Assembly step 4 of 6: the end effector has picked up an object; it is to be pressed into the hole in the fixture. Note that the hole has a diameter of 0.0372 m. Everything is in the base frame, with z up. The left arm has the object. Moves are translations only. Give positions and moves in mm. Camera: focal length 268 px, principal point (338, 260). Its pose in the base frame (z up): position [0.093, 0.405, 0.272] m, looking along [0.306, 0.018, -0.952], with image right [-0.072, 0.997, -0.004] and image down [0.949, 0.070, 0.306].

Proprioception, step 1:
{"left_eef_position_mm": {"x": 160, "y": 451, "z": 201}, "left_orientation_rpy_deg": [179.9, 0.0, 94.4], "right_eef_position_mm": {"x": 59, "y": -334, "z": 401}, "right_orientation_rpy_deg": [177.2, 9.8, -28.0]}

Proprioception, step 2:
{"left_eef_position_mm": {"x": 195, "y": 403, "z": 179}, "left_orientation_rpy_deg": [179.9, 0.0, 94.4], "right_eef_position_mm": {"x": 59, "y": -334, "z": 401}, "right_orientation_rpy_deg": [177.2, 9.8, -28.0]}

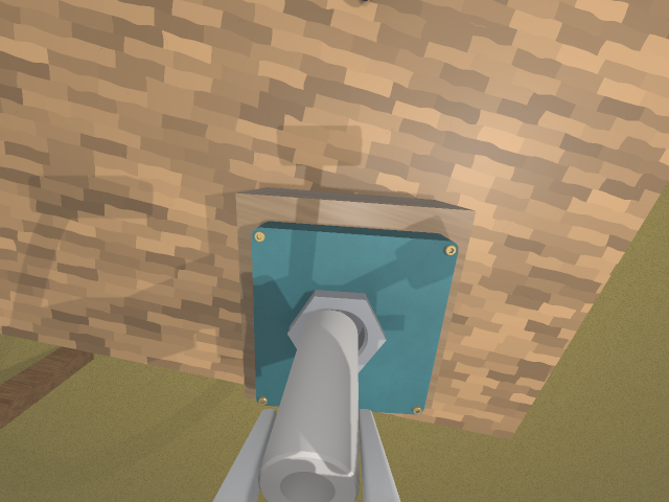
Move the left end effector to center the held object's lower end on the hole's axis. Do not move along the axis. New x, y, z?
{"x": 199, "y": 408, "z": 179}

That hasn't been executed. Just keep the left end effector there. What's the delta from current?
{"x": 0, "y": 0, "z": 0}

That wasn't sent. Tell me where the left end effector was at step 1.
{"x": 160, "y": 451, "z": 201}

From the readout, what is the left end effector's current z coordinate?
179 mm
